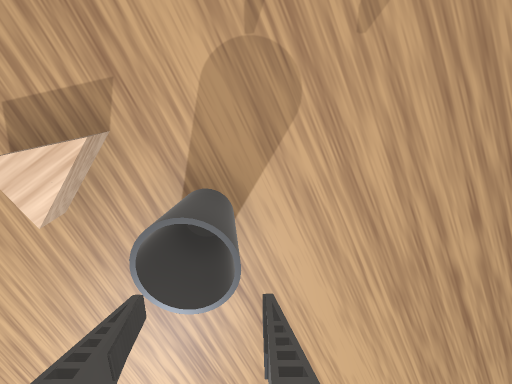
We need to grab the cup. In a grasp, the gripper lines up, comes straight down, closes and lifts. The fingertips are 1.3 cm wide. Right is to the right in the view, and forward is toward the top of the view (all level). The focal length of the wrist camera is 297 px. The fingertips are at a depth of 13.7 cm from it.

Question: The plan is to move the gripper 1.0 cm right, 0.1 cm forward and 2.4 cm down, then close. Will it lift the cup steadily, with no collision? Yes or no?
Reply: No
